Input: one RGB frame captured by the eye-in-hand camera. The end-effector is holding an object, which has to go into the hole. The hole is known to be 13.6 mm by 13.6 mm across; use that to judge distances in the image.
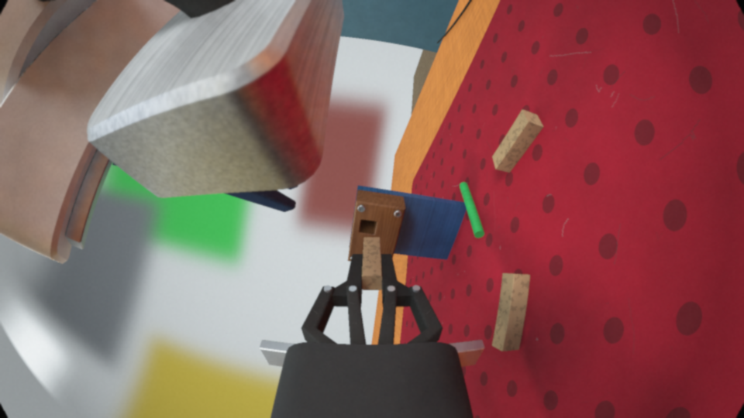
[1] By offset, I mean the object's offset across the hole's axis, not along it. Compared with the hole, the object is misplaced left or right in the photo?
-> Right
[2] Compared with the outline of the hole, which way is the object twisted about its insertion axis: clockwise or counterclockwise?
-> It's twisted counterclockwise.
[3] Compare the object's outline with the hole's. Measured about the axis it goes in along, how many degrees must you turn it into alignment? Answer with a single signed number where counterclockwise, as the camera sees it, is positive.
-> -9 degrees
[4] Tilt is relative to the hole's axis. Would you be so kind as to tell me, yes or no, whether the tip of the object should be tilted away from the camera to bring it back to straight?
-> No
